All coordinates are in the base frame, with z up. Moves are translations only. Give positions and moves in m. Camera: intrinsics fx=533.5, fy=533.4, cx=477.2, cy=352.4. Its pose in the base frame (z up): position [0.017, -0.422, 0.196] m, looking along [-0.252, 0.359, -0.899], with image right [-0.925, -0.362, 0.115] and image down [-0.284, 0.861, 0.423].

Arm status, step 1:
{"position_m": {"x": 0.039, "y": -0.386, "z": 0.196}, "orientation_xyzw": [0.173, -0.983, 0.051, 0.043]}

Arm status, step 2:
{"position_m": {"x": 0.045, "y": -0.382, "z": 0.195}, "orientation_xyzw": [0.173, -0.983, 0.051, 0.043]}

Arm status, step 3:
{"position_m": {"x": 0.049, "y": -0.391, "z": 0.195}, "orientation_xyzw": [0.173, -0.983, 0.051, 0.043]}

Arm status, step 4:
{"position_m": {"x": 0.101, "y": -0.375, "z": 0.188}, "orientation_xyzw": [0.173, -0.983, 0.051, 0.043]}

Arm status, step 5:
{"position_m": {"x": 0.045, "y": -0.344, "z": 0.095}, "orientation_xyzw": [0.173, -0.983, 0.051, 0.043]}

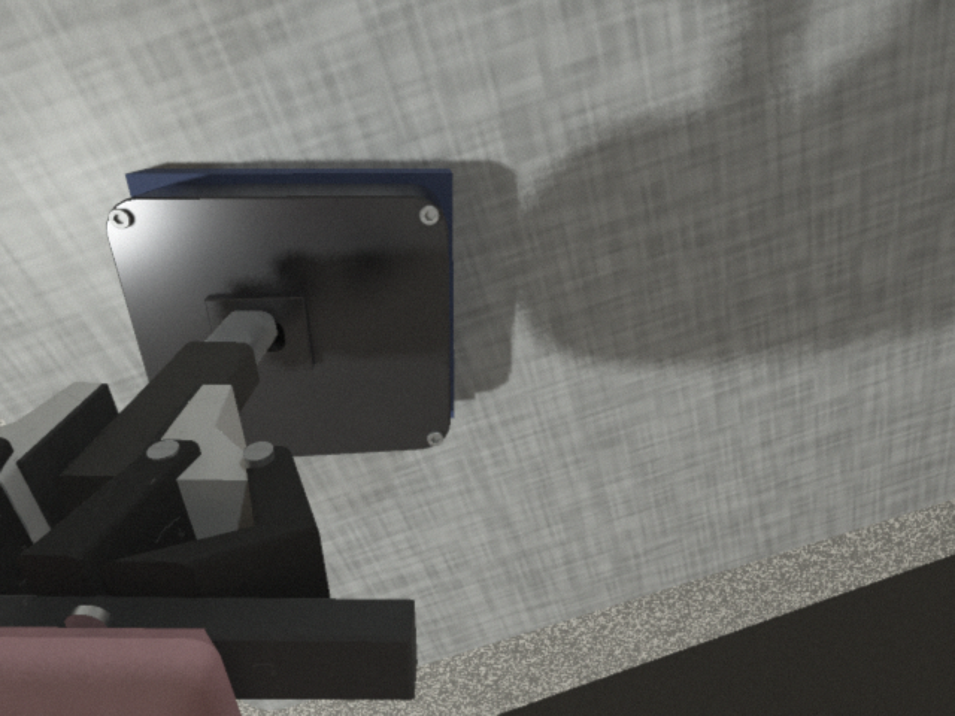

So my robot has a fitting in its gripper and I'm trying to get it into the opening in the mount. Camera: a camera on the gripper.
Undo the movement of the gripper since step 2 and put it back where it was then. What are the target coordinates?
{"x": 0.045, "y": -0.382, "z": 0.195}
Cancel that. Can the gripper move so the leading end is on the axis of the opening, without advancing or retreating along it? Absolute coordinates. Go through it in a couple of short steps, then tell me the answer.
Now at {"x": 0.045, "y": -0.344, "z": 0.095}
Move by {"x": -0.003, "y": 0.003, "z": 0.000}
x: 0.045 - 0.003 = 0.042
y: -0.344 + 0.003 = -0.341
z: 0.095 + 0.000 = 0.095
Answer: {"x": 0.042, "y": -0.341, "z": 0.095}
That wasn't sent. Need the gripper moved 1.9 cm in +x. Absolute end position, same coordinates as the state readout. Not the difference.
{"x": 0.064, "y": -0.344, "z": 0.095}
